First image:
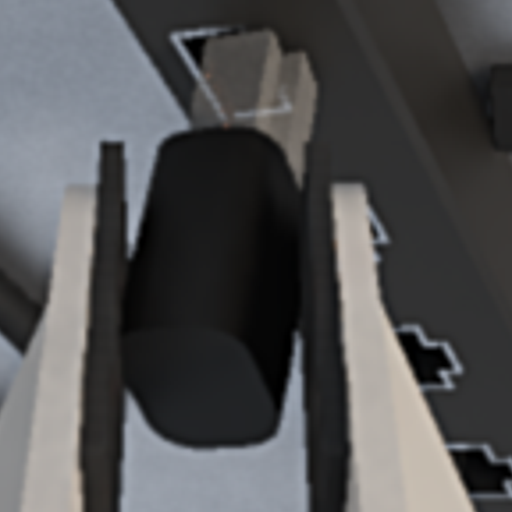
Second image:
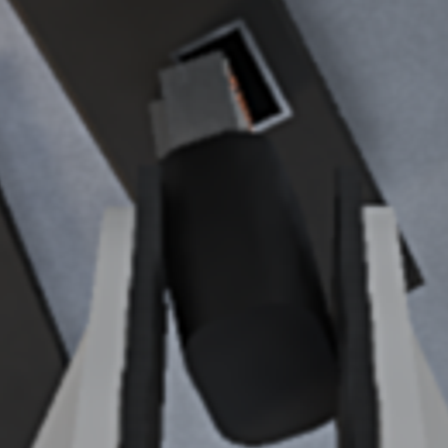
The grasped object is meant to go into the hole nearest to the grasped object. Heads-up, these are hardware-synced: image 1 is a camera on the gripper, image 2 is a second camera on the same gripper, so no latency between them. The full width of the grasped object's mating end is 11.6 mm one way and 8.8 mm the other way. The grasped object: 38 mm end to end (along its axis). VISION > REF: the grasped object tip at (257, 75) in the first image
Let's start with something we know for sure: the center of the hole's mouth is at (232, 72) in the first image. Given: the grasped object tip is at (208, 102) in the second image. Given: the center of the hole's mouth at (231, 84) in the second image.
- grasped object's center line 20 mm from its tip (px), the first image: (228, 227)
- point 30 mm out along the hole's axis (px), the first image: (163, 326)
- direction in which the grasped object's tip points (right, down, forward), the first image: [0.15, -0.66, 0.74]
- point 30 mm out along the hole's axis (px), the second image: (301, 260)
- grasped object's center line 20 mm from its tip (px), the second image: (236, 234)
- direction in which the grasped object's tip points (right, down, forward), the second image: [-0.15, -0.57, 0.81]
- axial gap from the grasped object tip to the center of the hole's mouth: 1 mm
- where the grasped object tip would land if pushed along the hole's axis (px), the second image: (206, 98)
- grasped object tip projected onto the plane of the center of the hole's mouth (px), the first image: (258, 69)
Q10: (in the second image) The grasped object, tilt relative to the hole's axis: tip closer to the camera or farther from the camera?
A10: closer
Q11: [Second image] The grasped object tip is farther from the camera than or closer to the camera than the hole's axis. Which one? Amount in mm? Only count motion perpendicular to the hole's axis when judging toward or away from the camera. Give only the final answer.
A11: 0 mm
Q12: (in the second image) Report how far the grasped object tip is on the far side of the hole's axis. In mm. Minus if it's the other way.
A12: 0
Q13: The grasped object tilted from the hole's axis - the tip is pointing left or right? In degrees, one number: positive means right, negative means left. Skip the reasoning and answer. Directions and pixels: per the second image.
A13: 5
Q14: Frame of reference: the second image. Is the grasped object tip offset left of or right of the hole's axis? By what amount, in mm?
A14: 3 mm left
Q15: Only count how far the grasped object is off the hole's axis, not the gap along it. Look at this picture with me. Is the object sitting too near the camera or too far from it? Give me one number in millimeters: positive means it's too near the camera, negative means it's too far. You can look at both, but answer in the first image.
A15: +2 mm
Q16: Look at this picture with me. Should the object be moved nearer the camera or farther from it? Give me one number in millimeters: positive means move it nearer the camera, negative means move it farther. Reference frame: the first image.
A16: -2 mm
